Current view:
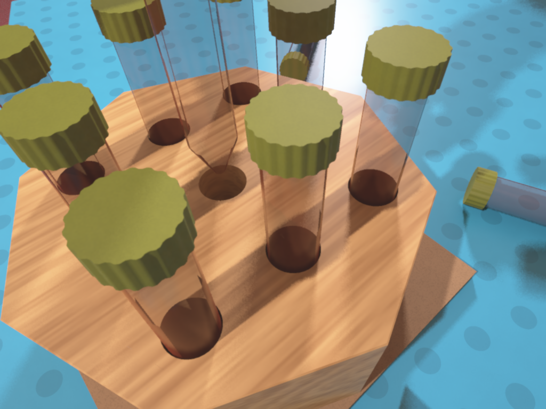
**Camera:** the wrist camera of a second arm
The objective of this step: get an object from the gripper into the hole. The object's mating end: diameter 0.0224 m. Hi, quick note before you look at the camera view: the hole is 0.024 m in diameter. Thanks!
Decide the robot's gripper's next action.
It's lined up and straight, so slide it straight in.
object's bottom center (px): (219, 169)
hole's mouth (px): (222, 181)
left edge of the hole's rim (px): (198, 186)
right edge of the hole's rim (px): (246, 177)
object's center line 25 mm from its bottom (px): (210, 129)
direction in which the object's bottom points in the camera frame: [0.04, 0.61, 0.79]
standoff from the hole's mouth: 8 mm
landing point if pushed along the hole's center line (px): (222, 181)
